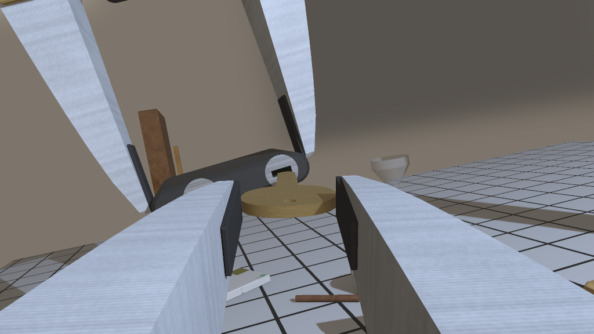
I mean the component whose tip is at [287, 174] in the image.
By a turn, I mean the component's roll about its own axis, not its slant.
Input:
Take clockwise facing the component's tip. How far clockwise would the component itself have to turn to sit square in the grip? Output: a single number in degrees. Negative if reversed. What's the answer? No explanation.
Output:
0.0
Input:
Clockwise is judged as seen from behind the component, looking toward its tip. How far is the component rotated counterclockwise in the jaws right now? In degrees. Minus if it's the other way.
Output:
0.0
